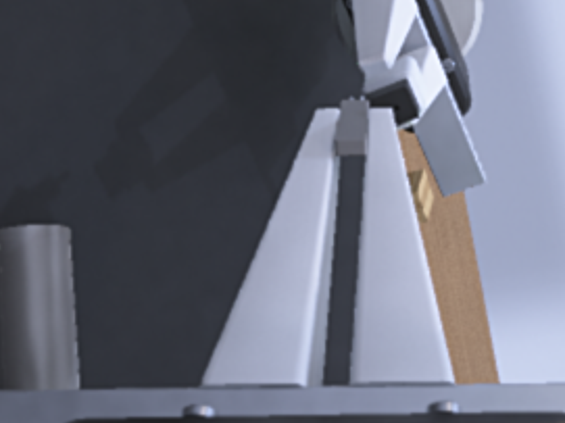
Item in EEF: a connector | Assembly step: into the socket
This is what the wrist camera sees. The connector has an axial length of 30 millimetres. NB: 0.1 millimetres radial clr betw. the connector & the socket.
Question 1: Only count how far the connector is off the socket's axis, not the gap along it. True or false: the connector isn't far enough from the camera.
True

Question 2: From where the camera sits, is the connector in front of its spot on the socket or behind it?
in front

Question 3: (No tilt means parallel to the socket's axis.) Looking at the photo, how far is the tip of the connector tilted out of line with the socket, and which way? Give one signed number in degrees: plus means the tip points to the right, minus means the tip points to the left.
-4°

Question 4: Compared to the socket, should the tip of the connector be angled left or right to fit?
Right.

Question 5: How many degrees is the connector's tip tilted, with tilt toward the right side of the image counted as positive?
-4°

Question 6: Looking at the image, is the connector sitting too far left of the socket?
Yes

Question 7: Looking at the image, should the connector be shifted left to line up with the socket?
No

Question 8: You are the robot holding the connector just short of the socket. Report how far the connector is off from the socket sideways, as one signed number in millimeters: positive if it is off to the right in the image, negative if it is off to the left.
-8.9 mm
